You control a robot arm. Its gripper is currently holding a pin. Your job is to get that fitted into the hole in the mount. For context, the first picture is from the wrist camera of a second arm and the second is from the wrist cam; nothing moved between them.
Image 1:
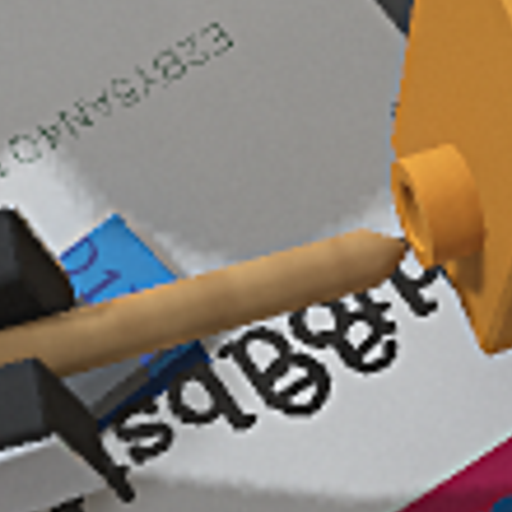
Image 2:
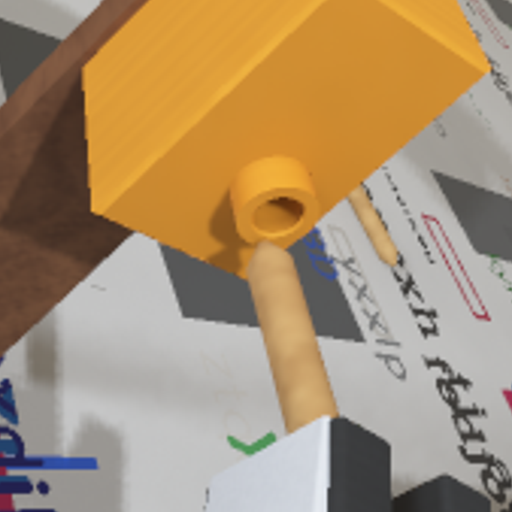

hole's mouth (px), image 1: (411, 215)
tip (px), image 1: (404, 248)
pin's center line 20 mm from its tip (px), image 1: (221, 300)
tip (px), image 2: (264, 246)
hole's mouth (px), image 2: (278, 217)
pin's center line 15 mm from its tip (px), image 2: (288, 334)
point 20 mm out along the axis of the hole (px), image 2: (308, 344)
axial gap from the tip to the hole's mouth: 0.9 mm
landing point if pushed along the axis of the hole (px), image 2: (263, 241)
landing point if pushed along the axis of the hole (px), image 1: (411, 246)
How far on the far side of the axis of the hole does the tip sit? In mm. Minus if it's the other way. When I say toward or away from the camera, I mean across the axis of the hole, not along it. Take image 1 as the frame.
3.6
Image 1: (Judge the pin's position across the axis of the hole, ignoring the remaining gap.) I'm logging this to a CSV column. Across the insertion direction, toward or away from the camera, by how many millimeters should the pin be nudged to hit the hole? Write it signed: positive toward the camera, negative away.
3.6
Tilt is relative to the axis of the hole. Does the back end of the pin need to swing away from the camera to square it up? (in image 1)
Yes
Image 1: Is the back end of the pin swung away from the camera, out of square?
No
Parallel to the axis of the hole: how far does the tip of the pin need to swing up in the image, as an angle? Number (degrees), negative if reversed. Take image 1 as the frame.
2
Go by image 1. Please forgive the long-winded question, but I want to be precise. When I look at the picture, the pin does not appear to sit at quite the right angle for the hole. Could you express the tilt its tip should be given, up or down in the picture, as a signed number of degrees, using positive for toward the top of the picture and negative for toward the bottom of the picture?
+2°
